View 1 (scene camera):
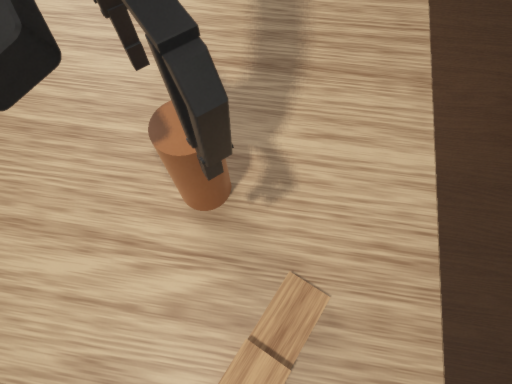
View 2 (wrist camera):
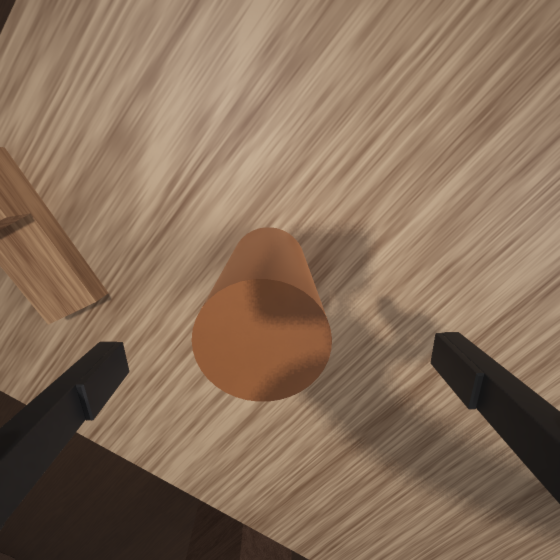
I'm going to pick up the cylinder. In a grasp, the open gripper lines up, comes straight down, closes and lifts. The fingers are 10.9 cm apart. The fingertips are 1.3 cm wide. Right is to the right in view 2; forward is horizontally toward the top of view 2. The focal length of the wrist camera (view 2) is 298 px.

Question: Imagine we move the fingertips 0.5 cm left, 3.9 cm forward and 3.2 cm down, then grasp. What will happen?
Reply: The fingers miss it, and close on air.
